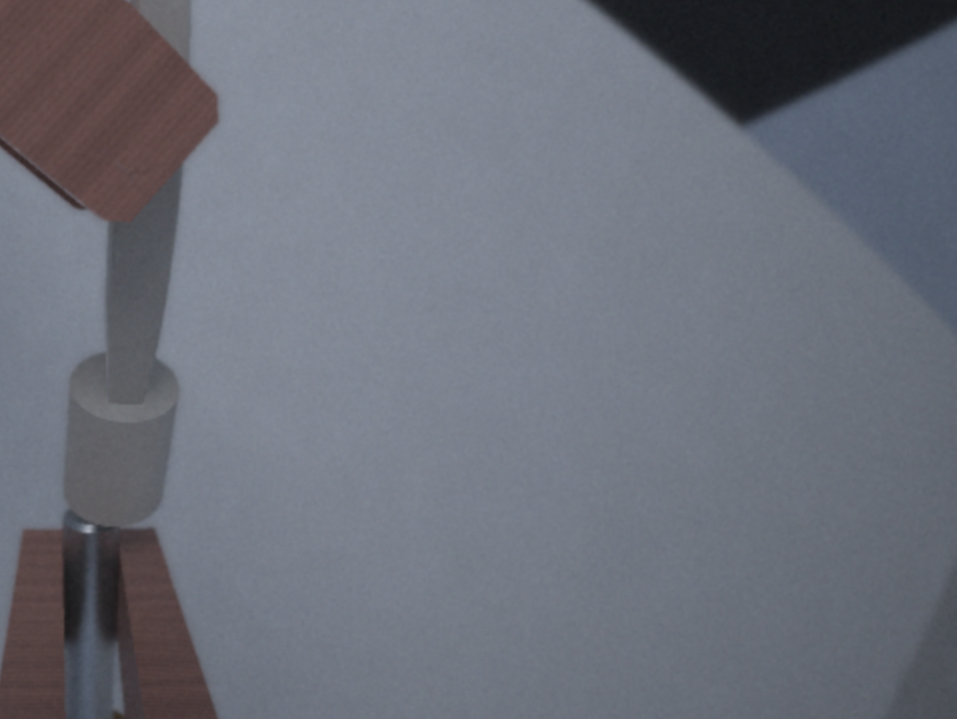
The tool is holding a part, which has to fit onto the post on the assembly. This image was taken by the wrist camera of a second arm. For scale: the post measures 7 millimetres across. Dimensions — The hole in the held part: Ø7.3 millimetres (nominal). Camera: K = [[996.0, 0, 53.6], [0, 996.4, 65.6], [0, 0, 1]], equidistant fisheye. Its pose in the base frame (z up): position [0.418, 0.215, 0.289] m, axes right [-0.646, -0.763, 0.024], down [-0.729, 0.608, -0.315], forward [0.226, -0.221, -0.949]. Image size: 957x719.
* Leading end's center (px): (113, 490)
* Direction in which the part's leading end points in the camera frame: [-0.04, 0.92, 0.40]
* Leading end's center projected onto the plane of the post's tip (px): (112, 510)

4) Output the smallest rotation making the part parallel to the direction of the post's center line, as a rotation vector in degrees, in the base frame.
[10, 13, 2]

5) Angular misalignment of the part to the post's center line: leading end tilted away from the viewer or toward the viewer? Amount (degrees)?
Away, 16.6 degrees

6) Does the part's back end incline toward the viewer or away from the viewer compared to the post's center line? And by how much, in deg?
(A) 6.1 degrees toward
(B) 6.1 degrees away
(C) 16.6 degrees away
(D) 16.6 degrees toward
D

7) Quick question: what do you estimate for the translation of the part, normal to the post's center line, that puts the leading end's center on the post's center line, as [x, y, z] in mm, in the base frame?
[1.5, 2.0, 0.3]

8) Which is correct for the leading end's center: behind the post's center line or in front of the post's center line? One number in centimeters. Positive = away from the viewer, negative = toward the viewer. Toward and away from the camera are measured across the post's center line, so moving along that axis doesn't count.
0.05

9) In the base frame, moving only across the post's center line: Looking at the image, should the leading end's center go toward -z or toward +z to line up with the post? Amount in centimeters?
+z, 0.03 cm

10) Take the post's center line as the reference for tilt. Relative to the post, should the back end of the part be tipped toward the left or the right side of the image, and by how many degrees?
Toward the left side, 3.0 degrees

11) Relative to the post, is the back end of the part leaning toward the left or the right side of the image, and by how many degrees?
Toward the right side, 3.0 degrees

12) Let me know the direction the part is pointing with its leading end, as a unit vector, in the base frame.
[-0.56, 0.50, -0.67]
